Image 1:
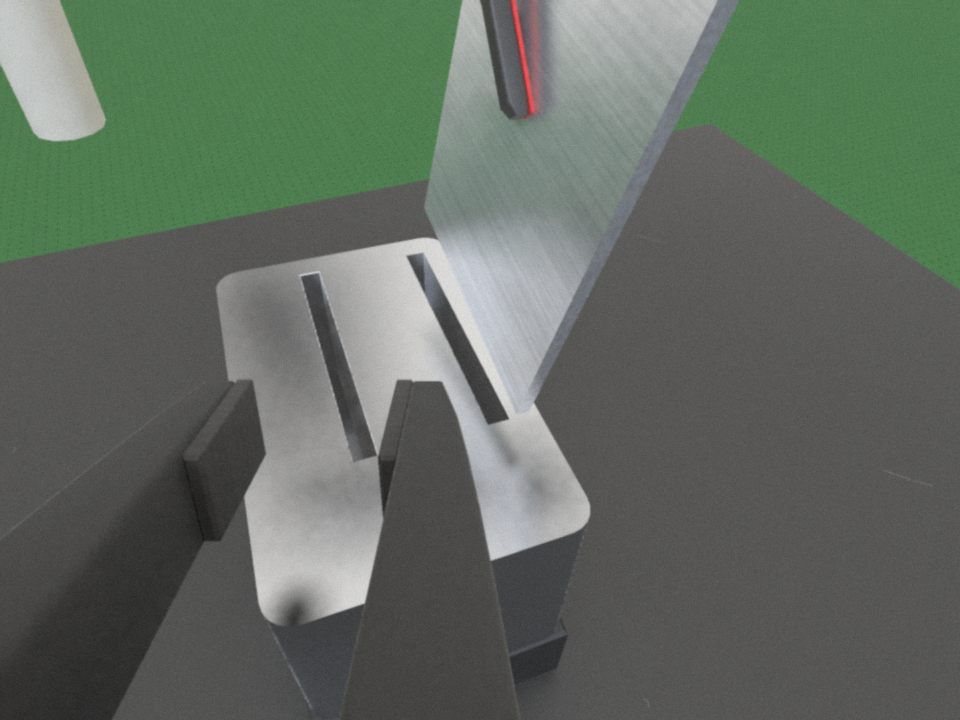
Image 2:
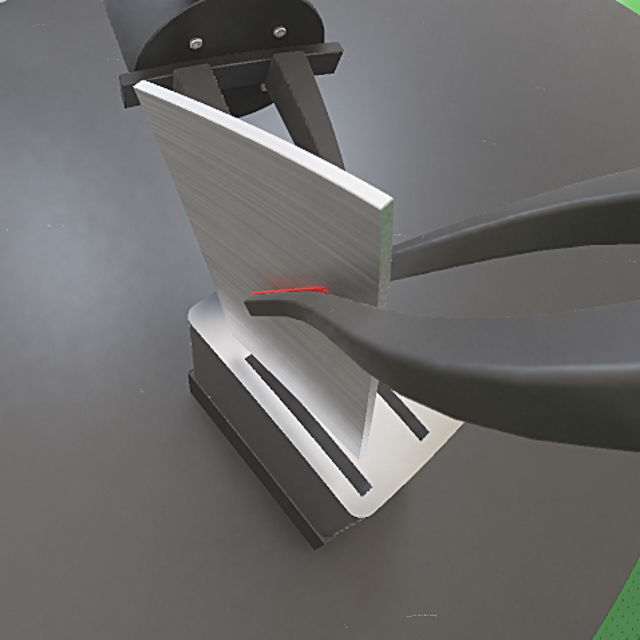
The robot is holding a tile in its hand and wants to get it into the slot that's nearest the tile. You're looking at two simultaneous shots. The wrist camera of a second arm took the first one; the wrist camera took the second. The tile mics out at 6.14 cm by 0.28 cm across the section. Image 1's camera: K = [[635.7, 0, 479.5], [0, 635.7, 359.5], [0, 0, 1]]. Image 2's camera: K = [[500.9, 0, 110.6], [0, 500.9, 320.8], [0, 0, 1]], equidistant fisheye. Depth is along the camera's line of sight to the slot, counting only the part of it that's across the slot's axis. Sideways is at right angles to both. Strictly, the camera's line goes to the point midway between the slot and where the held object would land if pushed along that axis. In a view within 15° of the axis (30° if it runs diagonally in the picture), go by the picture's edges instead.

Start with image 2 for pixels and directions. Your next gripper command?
Swing the tile's upper end 12 degrees right, pivoting on its lower end. Move the tile 7.8 mm right and 2.0 mm closer to the camera. Then push it straight in.
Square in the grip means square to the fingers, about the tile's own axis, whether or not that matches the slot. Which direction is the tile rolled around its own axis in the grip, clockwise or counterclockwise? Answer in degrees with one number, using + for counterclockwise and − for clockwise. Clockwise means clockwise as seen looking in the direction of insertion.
0
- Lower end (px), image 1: (470, 299)
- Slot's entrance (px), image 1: (451, 326)
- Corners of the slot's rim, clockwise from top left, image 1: (406, 255), (423, 251), (509, 418), (488, 424)
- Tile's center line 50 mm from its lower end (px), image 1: (532, 94)
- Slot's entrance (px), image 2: (307, 420)
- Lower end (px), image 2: (295, 390)
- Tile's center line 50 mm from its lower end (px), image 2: (277, 295)
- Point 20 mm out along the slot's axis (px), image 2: (318, 398)
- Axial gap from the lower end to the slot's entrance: 14.4 mm
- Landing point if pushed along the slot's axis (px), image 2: (289, 407)
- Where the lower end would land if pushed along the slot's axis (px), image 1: (469, 345)
